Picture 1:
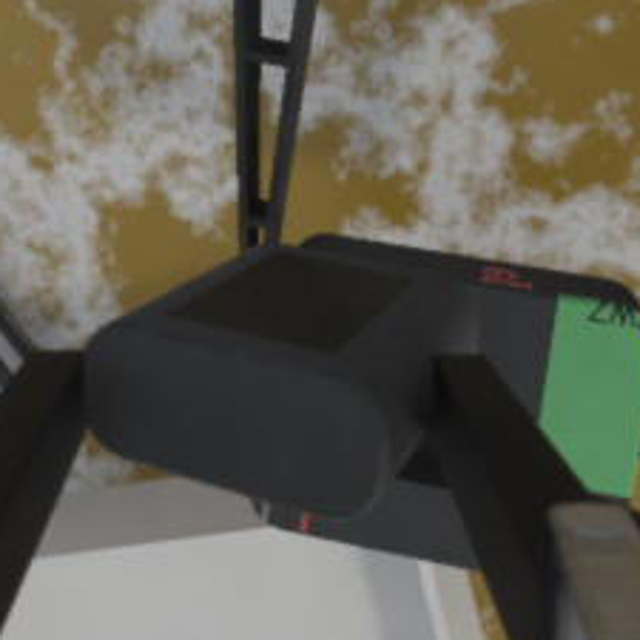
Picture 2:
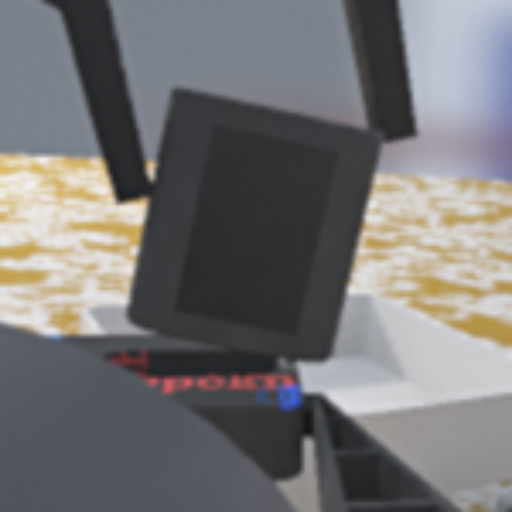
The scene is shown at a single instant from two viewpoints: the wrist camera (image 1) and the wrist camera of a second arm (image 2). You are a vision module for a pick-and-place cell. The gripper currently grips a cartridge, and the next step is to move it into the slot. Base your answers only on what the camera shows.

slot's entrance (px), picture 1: (403, 425)
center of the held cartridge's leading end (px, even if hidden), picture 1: (352, 310)
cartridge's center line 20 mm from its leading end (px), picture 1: (302, 352)
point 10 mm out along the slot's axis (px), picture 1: (398, 452)
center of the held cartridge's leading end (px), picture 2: (228, 336)
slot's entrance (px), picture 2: (185, 363)
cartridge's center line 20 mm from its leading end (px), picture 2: (250, 234)
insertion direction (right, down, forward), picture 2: [0.00, 0.98, 0.18]
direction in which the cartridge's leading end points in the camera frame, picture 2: [-0.22, 0.97, 0.14]
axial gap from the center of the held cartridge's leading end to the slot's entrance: 12.8 mm
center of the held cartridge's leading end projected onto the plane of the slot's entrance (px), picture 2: (229, 399)
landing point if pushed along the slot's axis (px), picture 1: (361, 287)

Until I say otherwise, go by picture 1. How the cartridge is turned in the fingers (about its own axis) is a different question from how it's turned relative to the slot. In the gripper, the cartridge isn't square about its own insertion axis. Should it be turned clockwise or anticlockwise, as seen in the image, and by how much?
anticlockwise, 3°

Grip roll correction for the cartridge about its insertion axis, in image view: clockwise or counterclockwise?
counterclockwise

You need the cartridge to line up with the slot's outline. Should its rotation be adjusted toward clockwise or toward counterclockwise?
It should be adjusted toward clockwise.

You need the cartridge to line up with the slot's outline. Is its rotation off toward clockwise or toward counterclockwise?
It's off toward counterclockwise.

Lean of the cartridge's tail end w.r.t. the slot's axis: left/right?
left

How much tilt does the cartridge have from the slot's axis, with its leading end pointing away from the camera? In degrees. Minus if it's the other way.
-3

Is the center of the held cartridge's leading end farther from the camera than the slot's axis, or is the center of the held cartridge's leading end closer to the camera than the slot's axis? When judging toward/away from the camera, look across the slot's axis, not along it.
closer

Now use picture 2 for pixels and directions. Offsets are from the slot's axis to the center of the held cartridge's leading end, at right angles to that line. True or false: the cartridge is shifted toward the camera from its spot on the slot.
True

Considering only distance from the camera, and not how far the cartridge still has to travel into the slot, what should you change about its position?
Move it farther from the camera
